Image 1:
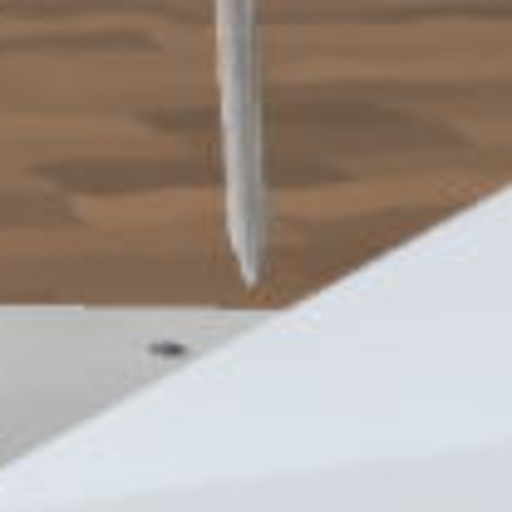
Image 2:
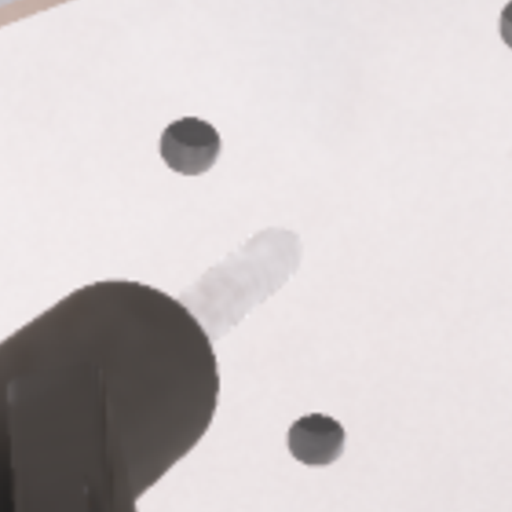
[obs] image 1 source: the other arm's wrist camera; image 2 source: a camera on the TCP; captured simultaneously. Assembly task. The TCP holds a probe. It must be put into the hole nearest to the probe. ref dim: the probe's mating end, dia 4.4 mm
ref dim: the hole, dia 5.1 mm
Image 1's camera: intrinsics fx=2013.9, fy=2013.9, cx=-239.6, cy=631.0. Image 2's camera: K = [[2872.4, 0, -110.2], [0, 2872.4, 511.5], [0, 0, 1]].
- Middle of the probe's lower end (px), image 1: (250, 285)
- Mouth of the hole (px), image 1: (169, 349)
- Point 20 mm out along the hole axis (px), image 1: (189, 196)
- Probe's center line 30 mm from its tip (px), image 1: (236, 30)
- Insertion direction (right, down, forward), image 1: [-0.02, 0.87, 0.50]
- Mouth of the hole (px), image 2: (190, 146)
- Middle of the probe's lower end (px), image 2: (296, 236)
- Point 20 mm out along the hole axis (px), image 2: (167, 246)
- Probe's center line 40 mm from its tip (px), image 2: (131, 370)
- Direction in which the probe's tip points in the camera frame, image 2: [0.39, -0.30, 0.87]
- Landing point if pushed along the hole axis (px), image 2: (303, 182)
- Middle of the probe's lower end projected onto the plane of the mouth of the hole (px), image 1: (238, 369)
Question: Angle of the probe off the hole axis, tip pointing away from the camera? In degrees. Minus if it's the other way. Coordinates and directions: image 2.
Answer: +8
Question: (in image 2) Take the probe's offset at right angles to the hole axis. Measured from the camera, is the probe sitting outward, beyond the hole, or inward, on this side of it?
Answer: Outward
